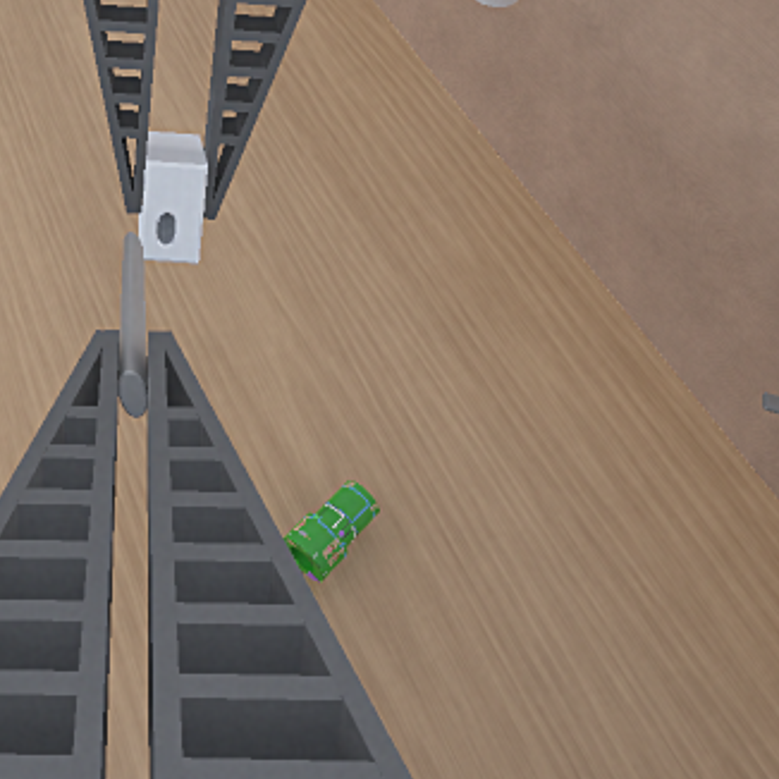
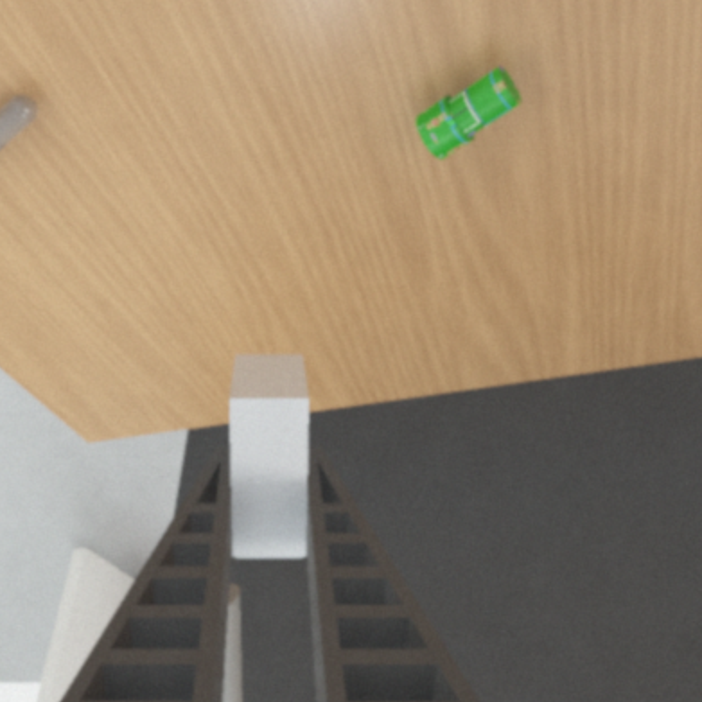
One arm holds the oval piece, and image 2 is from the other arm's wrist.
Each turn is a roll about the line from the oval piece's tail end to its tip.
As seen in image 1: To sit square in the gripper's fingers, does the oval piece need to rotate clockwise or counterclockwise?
Clockwise
